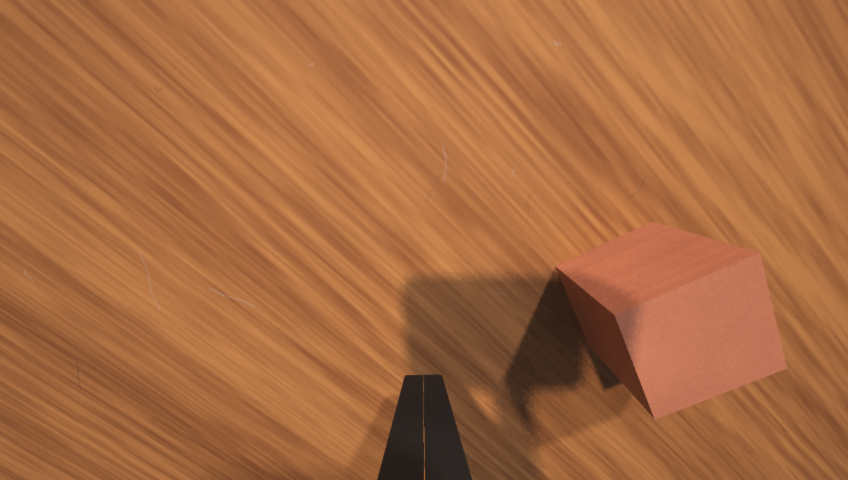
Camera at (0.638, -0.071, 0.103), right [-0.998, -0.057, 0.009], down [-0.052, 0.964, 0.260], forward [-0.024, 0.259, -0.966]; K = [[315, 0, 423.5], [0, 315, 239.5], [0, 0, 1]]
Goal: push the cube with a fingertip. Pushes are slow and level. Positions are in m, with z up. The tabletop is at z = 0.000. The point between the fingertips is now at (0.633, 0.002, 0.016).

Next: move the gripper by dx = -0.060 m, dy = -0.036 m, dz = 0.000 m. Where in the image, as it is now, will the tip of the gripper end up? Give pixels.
(629, 292)

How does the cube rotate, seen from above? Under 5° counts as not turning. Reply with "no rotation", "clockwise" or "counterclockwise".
clockwise
